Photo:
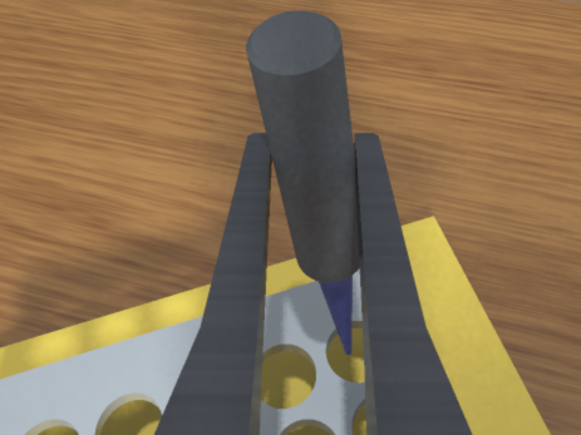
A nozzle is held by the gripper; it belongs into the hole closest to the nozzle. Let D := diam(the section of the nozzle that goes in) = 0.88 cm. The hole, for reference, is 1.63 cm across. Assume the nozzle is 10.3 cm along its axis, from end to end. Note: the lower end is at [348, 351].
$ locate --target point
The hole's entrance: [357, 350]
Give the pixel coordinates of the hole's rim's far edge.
[356, 320]
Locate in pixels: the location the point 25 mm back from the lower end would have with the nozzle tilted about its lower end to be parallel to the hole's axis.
[347, 300]
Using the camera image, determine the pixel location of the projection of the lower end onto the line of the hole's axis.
[357, 335]
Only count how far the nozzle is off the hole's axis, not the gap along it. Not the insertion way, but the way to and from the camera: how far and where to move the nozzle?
4.2 mm farther from the camera
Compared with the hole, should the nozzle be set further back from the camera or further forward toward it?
Further back
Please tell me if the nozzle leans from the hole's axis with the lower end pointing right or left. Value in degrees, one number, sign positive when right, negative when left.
4
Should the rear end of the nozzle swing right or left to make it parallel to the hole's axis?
Right
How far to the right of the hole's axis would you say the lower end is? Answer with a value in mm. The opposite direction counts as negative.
-2.2
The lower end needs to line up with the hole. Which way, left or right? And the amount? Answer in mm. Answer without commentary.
2.2 mm right
